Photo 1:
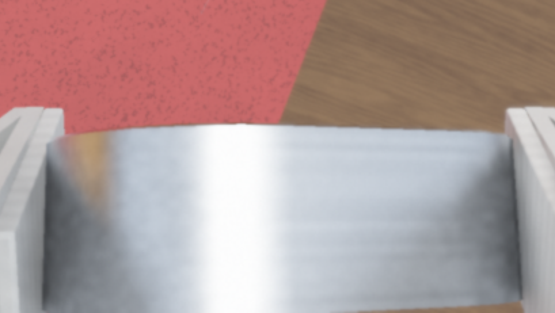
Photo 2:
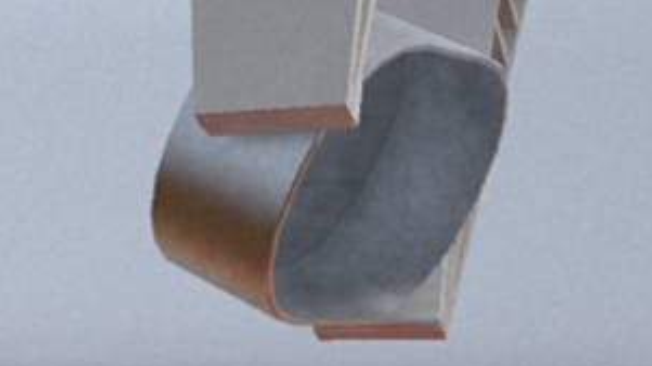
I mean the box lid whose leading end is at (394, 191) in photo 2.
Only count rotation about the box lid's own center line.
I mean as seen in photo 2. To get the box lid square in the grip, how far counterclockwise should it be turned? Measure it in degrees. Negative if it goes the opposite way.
-28
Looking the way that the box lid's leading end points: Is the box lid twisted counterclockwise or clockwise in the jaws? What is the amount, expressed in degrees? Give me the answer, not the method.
28 degrees clockwise
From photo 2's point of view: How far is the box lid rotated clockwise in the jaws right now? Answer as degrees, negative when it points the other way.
-28
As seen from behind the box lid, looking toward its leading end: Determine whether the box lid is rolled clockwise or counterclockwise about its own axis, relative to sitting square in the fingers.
Clockwise
